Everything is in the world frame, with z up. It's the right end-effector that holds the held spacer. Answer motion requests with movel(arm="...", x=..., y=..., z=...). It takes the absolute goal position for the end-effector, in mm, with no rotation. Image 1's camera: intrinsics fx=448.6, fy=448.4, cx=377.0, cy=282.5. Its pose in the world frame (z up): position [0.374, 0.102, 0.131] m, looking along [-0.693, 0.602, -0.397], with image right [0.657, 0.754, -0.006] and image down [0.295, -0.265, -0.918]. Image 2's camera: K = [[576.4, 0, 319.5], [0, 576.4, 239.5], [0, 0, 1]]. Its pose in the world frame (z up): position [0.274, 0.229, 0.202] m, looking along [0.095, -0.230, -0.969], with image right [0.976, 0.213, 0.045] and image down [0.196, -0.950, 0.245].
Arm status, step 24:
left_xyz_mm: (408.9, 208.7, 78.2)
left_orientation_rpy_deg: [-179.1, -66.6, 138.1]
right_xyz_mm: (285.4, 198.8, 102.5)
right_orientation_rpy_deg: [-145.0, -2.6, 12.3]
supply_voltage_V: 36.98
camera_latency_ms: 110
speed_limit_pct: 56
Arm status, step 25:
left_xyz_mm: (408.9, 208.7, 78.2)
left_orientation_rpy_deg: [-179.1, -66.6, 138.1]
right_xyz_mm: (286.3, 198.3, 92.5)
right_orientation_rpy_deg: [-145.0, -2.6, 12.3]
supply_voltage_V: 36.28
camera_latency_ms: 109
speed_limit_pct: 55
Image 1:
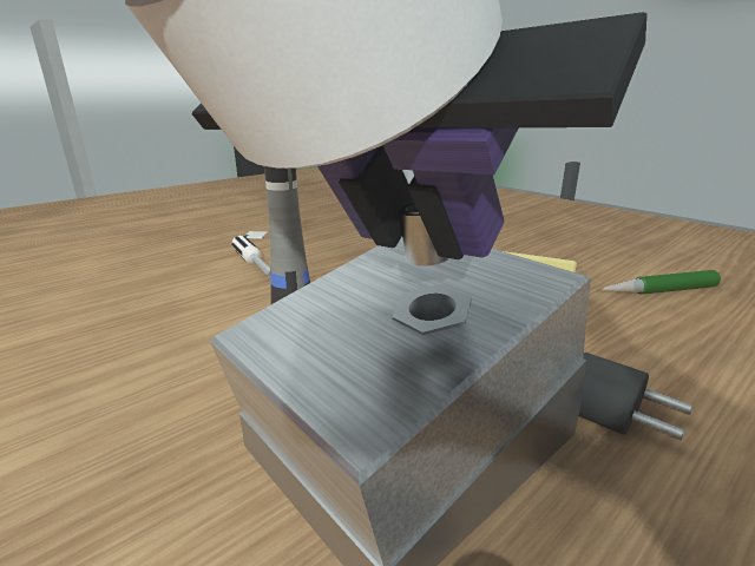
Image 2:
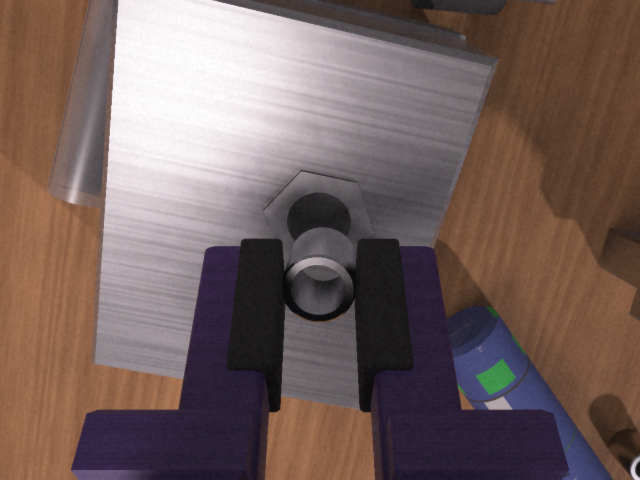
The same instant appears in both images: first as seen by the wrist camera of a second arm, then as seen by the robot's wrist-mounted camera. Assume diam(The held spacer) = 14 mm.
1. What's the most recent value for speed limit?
55%
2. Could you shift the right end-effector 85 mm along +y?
movel(arm="right", x=286.3, y=283.3, z=92.5)
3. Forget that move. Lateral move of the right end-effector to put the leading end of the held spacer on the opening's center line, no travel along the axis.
movel(arm="right", x=285.4, y=198.1, z=92.5)
